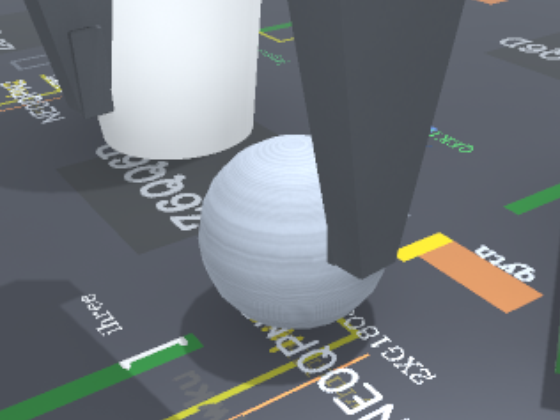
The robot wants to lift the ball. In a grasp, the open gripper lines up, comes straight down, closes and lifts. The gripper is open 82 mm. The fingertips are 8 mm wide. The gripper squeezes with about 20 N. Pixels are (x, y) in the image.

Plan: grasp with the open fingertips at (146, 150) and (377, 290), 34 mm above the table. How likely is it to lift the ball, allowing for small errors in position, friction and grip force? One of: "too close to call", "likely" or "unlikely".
unlikely
